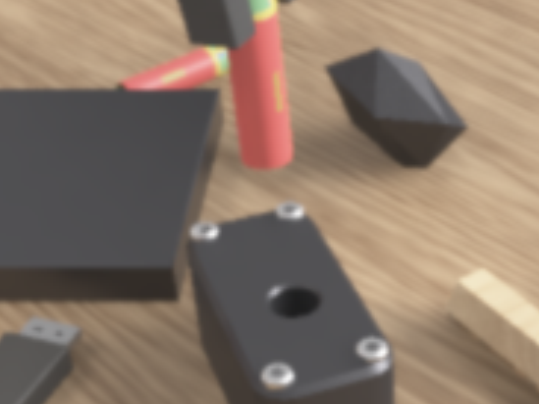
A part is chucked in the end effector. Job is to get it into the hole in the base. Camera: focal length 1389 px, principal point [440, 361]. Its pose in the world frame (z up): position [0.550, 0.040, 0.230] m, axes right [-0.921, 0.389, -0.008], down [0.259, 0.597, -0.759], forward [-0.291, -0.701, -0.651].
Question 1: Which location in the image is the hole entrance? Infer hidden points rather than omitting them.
[294, 300]
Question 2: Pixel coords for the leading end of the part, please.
[266, 157]
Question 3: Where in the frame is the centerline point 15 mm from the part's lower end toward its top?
[258, 92]
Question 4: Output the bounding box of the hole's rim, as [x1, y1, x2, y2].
[268, 284, 319, 316]
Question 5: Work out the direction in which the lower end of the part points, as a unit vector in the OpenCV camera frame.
[0.03, 0.77, 0.63]
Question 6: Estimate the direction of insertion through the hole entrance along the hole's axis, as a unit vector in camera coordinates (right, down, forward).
[0.01, 0.76, 0.65]
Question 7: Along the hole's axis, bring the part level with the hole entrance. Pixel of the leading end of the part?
[284, 323]
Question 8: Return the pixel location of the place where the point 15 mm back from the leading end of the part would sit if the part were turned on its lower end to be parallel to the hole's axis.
[260, 93]
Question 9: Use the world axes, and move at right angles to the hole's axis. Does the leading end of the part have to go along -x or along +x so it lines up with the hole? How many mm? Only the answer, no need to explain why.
4.8 mm -x
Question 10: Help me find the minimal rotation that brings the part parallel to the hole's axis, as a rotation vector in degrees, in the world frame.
[-2, -1, 0]
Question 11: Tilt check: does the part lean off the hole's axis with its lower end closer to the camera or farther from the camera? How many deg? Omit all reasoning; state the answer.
1° closer
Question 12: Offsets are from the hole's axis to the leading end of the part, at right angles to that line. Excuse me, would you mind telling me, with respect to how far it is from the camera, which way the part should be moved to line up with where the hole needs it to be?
Farther from the camera
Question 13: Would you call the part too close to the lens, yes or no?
Yes
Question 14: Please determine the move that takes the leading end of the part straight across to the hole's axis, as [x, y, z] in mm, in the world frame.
[-4.8, -7.2, 0.0]
